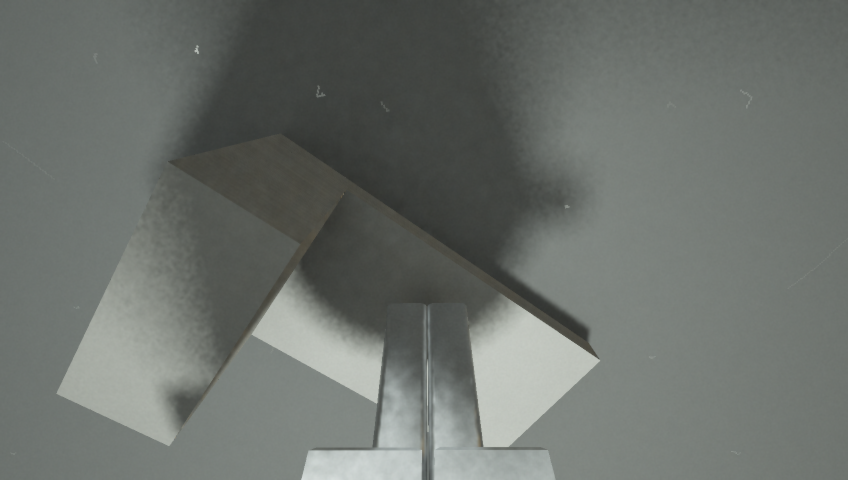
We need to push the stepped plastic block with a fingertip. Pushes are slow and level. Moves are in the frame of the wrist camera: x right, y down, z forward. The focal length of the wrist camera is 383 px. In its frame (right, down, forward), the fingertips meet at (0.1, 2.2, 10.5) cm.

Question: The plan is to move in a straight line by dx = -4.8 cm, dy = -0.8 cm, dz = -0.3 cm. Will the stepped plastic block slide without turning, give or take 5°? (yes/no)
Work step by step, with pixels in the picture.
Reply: The push goes from (427, 318) to (247, 291).
In the picture, it goes mostly left.
The center of mass is at (330, 303).
The push's line passes through the center of mass.
Pushing left, through the center of mass, slides it with almost no turn.
Answer: yes
